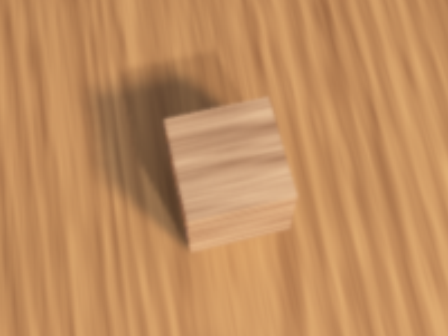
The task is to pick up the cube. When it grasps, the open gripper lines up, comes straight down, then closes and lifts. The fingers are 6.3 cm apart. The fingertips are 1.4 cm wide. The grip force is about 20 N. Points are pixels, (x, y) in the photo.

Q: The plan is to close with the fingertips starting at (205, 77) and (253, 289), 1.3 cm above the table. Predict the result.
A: It's held firmly, and lifts cleanly.
